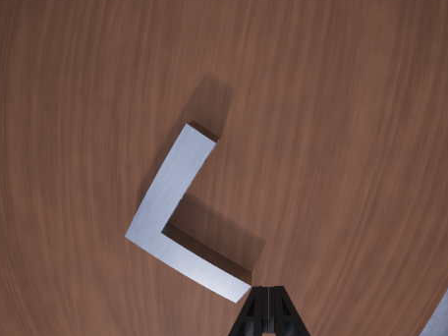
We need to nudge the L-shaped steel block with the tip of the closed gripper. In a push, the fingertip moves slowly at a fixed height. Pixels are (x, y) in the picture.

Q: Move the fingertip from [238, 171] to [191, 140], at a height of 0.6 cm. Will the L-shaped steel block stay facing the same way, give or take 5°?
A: No
